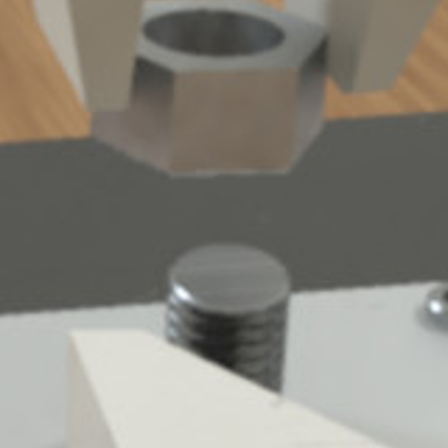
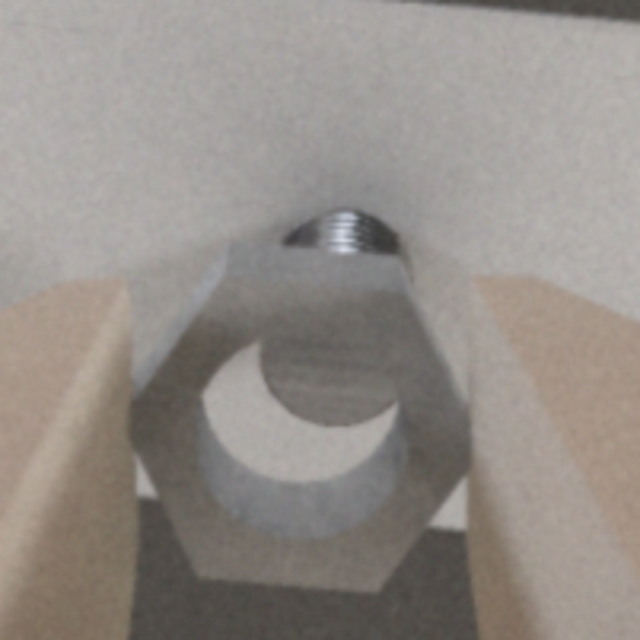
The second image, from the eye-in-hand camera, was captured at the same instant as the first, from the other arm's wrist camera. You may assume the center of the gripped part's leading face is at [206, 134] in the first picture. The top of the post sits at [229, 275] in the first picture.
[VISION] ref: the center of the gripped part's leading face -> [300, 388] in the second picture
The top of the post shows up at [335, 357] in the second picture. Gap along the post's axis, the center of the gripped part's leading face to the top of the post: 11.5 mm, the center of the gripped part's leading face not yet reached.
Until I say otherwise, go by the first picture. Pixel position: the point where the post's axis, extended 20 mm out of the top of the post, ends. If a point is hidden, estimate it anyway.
[243, 54]

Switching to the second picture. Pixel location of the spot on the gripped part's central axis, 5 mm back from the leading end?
[301, 415]

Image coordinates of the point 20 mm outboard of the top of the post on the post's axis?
[322, 510]

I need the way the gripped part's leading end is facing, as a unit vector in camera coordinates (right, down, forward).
[0.02, -0.17, 0.99]

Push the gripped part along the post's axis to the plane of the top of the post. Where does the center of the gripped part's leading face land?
[310, 311]

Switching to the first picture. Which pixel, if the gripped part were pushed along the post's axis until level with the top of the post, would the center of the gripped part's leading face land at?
[199, 257]

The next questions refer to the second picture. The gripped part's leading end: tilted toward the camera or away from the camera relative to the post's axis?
away

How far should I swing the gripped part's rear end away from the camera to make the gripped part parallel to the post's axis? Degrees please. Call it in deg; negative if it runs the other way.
7

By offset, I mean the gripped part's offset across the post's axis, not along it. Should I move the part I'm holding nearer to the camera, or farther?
I should move it farther.

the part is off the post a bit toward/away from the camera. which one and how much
toward, 2.9 mm

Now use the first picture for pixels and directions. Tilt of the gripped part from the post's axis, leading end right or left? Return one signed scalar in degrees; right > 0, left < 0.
-1

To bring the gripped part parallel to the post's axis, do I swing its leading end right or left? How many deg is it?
1 degree right

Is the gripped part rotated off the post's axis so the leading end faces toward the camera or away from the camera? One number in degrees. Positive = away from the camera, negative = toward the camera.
-8

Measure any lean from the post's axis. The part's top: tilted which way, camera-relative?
Away from the camera.

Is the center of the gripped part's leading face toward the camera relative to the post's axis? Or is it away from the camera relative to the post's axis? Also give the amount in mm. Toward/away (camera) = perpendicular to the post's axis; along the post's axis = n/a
2.4 mm away

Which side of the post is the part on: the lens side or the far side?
the far side
